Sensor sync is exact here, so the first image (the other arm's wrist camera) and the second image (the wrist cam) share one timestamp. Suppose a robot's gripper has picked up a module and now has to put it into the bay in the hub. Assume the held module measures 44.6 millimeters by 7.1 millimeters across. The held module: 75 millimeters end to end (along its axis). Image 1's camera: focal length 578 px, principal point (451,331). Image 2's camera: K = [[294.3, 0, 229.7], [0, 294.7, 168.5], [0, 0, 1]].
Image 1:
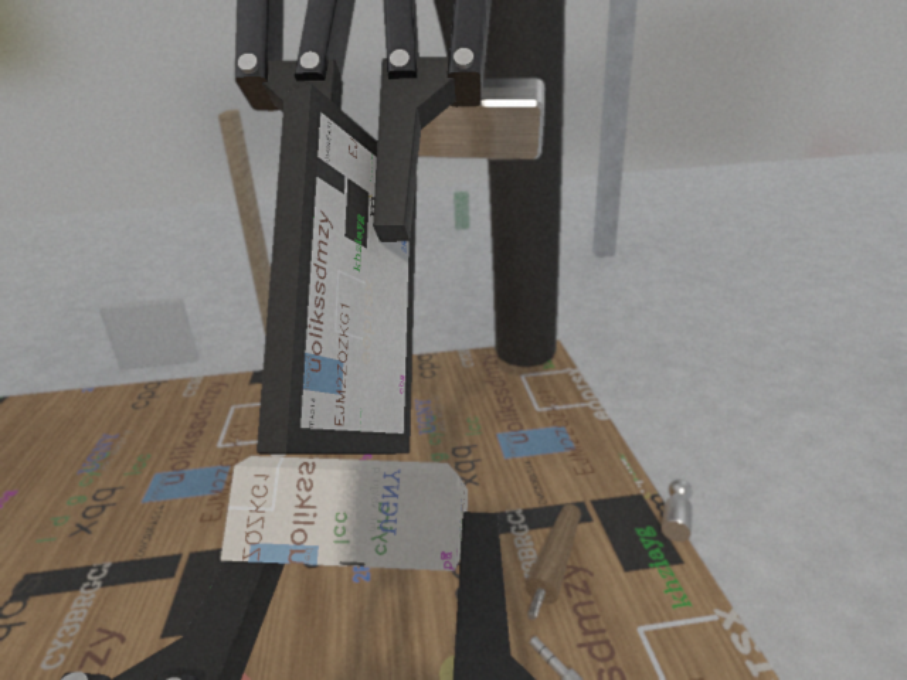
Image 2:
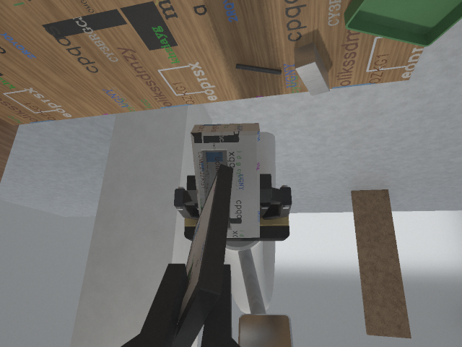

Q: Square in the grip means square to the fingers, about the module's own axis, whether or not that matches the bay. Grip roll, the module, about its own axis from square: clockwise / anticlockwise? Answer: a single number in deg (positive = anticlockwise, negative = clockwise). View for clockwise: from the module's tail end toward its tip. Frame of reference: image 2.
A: -23
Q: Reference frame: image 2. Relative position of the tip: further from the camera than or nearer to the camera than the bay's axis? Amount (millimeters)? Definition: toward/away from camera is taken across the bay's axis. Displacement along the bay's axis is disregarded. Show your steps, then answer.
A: Image 2: tip at (213,197), bay at (217,192)
Image 1: tip at (344,454), bay at (352,471)
Let g be the gap along the axis, d the offset away from image 2's camera, and s the offset to the right in image 2
s ≈ -1.5 mm
In image 2 it looks 3.2 mm out along the axis: 0.5 g + 0.87 d + 0.01 s = 3.2
In image 1 it looks 3.4 mm out along the axis: 1.0 g + 0.05 d + 0.02 s = 3.4
Solving: g = 3.3 mm, d = 1.8 mm
=> 1.8 mm further
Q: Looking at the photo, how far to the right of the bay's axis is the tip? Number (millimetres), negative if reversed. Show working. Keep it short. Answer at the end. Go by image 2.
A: Tip at (213,197), bay at (217,192)
Gap along the axis ≈ 3.4 mm
Pushed straight in, it lands at (214,194)
Its miss has a component of 2.6 px to the left
Scale that way ≈ 1.77 px/mm
Offset = 2.6 / 1.77 = 1.5 mm
=> -1.5
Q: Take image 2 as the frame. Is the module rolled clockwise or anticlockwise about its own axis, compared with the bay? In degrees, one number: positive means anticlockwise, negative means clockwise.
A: -23
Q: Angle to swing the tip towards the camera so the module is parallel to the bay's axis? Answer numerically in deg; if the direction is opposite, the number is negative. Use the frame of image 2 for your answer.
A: -6
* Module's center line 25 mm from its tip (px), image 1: (349,340)
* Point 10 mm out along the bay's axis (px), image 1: (356,424)
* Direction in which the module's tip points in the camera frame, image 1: [-0.01, 0.98, -0.20]
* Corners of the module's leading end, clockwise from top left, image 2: (221,164), (232,168), (206,226), (197,223)
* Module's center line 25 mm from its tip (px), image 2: (208,228)
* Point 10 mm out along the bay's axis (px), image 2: (215,201)
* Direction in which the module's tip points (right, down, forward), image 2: [0.06, -0.51, 0.86]
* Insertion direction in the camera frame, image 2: [0.04, -0.42, 0.90]
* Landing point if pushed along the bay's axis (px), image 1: (342,470)
